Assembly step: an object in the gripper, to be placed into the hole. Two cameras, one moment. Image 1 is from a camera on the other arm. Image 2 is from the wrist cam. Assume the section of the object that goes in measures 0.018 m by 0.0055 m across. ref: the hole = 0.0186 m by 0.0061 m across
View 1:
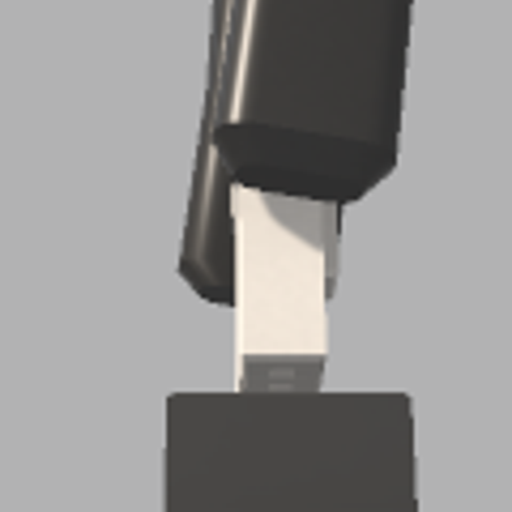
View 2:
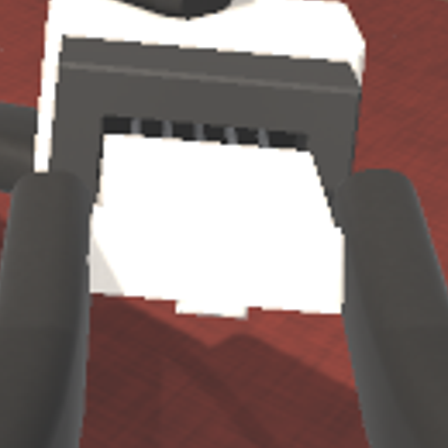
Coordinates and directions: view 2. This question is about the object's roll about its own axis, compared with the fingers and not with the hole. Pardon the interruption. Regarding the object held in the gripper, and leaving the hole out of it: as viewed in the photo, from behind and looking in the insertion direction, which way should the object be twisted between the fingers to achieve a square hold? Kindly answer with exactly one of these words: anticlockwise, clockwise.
anticlockwise
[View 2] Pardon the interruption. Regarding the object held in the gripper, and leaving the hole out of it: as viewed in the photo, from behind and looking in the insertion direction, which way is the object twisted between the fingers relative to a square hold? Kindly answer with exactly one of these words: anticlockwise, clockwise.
clockwise
